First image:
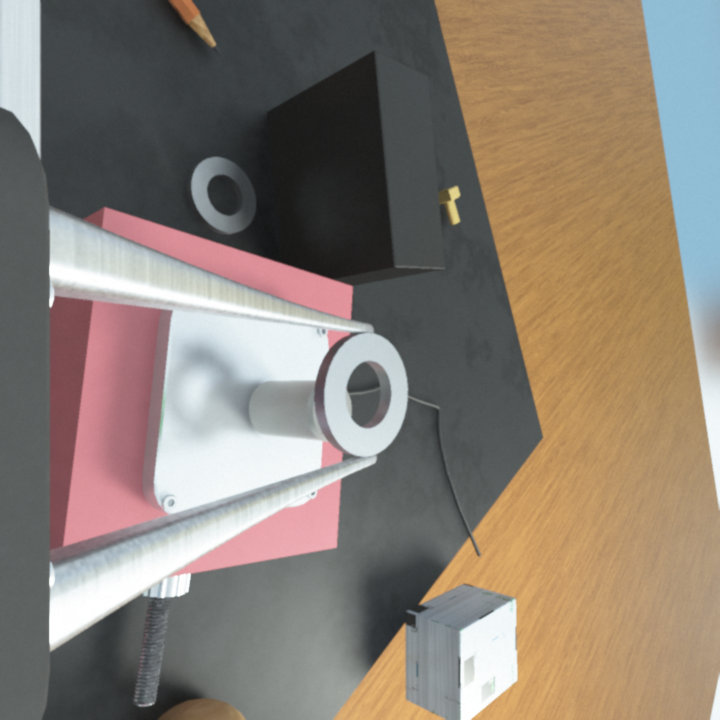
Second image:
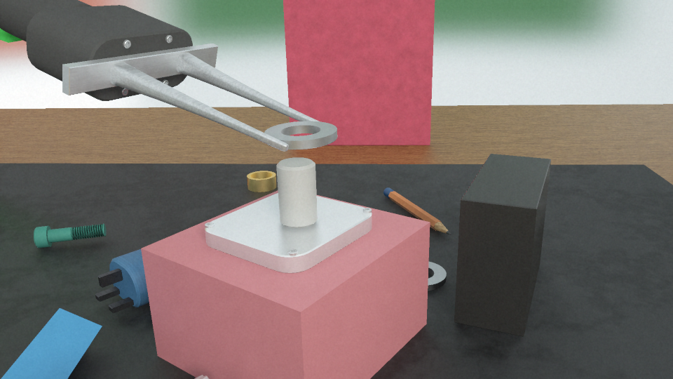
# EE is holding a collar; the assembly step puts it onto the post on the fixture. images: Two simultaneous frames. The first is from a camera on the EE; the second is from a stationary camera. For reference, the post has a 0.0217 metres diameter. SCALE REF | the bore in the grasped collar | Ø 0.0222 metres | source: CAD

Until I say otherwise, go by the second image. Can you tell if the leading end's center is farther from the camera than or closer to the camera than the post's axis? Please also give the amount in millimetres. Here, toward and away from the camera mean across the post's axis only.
5 mm farther

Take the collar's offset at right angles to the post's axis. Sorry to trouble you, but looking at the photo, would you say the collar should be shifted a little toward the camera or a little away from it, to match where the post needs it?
toward

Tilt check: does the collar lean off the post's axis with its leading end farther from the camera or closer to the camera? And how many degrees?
2 deg farther

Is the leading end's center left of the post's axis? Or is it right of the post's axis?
right

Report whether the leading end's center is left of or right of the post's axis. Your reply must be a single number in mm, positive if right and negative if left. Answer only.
4
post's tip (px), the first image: (332, 410)
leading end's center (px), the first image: (358, 393)
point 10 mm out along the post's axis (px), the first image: (353, 411)
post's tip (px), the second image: (295, 162)
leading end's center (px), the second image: (301, 138)
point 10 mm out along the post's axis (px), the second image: (294, 144)
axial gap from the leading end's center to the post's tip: 12 mm
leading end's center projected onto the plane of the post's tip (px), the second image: (302, 159)
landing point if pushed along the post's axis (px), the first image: (333, 393)
